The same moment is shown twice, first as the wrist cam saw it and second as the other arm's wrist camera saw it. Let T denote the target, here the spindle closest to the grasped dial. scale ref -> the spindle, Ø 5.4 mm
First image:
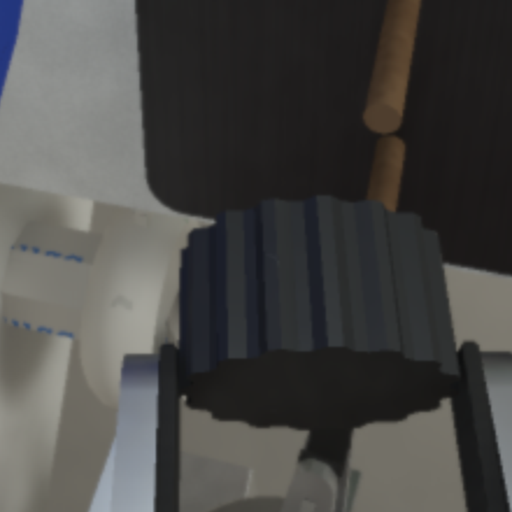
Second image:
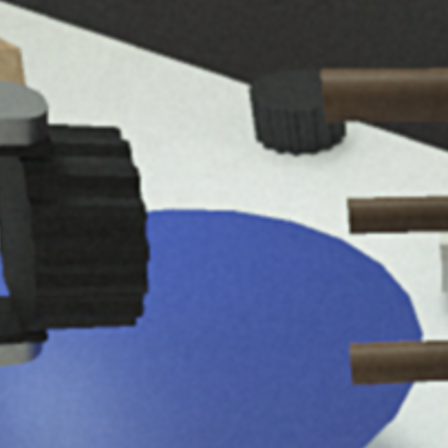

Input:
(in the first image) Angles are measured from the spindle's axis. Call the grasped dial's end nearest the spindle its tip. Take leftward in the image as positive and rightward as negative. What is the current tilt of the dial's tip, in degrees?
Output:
16°
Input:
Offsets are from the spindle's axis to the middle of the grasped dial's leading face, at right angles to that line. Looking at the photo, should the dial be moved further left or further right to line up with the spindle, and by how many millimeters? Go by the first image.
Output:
Further right, 5.5 mm
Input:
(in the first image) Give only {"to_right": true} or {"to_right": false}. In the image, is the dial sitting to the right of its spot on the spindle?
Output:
{"to_right": false}
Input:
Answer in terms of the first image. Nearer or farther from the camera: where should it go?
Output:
farther
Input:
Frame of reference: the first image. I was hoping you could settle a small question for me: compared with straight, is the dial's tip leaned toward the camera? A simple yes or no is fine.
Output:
Yes
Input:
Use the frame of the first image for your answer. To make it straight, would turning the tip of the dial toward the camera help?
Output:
No
